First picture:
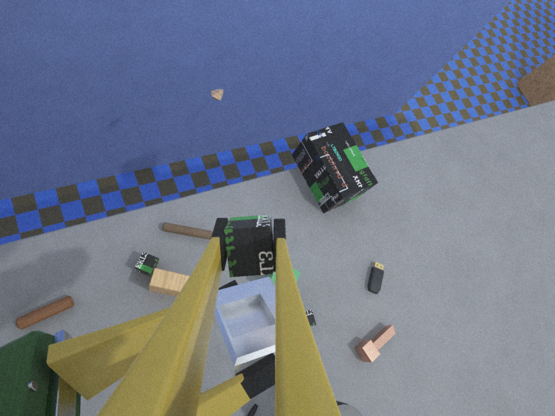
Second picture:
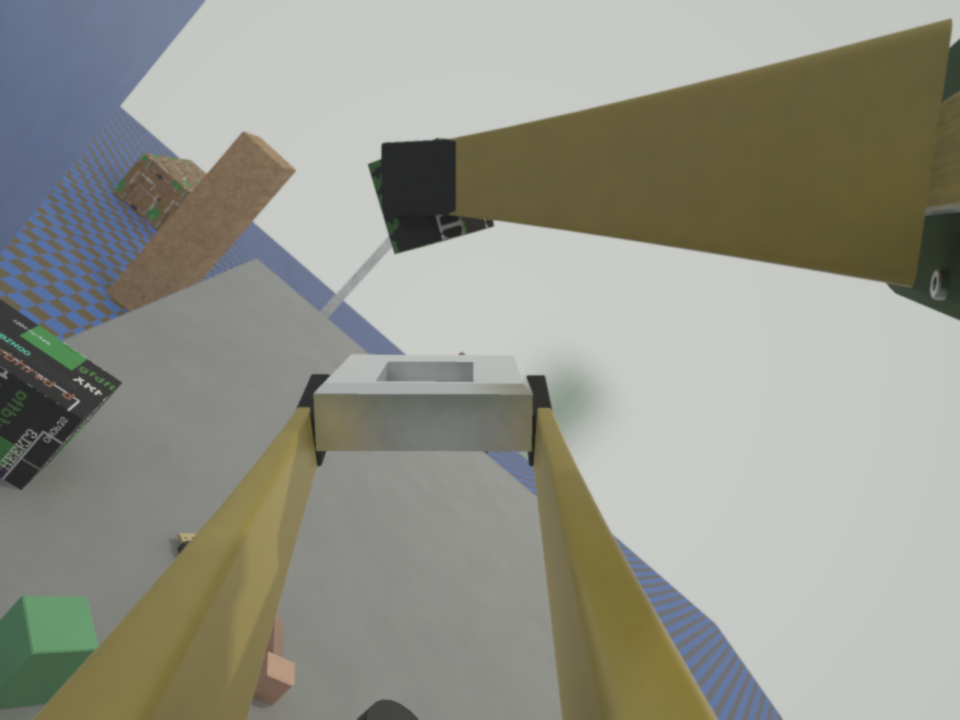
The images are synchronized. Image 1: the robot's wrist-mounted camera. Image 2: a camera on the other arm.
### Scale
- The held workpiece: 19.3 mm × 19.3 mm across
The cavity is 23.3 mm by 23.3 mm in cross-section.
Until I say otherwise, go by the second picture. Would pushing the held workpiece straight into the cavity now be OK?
No. Tilt the held workpiece's back end 15.8° right, pivoting on its leading end. Twist it 23.9° counterclockwise, as seen from its back end. Shift the held workpiece 5 mm left and 2 mm to the near side. Then slide it straight in.

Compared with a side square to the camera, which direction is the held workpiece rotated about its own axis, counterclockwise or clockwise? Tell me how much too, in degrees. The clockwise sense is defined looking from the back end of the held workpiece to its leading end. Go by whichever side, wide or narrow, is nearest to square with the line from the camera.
Clockwise, 26.0°
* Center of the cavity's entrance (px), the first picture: (247, 314)
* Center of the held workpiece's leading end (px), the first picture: (253, 267)
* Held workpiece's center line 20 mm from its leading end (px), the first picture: (249, 225)
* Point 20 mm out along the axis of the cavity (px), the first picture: (246, 283)
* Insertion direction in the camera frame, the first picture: [-0.02, 0.88, 0.48]
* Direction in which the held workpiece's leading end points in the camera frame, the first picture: [0.08, 0.97, 0.23]
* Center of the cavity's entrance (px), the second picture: (427, 370)
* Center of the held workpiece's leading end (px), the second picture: (446, 240)
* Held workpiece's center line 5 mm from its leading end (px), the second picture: (440, 220)
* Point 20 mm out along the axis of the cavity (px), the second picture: (427, 292)
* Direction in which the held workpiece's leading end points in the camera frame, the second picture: [0.27, 0.95, 0.18]
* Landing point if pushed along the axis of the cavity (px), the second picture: (446, 369)
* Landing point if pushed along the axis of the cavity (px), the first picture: (254, 319)
